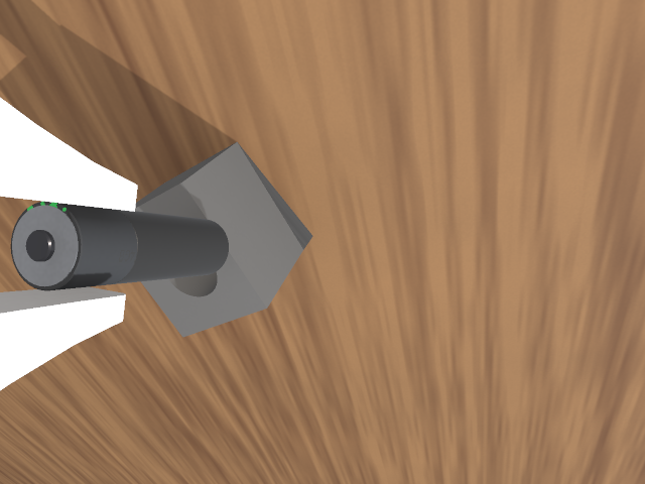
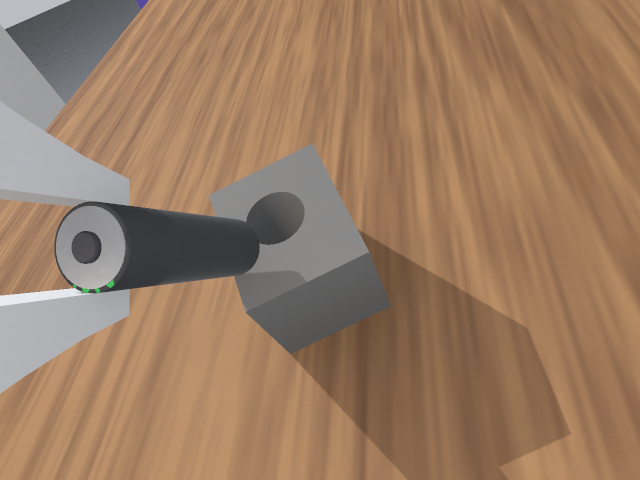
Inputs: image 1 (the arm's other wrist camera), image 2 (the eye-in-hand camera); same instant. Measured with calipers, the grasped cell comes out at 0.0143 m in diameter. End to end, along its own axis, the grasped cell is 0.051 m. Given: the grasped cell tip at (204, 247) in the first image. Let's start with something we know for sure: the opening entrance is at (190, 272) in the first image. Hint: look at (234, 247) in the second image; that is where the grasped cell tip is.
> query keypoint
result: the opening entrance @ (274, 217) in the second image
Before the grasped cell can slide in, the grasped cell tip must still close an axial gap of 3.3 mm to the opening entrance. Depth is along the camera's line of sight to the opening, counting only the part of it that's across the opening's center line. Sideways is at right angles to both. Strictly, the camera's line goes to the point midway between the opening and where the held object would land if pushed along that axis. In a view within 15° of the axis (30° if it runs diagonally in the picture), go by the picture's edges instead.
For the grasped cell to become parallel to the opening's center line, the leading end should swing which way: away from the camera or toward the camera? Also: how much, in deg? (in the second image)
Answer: toward, 23°

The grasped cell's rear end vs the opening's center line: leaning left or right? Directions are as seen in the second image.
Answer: left

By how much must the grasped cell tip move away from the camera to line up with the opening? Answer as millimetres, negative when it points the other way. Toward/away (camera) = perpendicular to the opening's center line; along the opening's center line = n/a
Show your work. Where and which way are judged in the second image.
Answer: The second image: leading end at (234, 247), opening at (274, 217)
The first image: leading end at (204, 247), opening at (190, 272)
Let g be the gap along the axis, d the offset away from the second image's camera, and s the offset to the right in the second image
s ≈ -12.9 mm
In the second image it looks -0.7 mm out along the axis: 0.64 g + 0.77 d + 0.06 s = -0.7
In the first image it looks -1.7 mm across the axis (right is positive): 1.0 d - 0.07 s = -1.7
Solving: g = 3.2 mm, d = -2.6 mm
Answer: 2.6
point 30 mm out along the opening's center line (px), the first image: (124, 341)
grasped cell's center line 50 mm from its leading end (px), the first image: (43, 245)
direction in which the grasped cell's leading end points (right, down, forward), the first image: [0.28, 0.00, 0.96]
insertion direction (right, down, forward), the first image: [0.28, -0.48, 0.83]
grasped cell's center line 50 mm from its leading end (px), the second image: (89, 247)
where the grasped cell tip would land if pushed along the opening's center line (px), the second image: (239, 253)
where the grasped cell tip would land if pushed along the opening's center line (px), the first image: (210, 241)
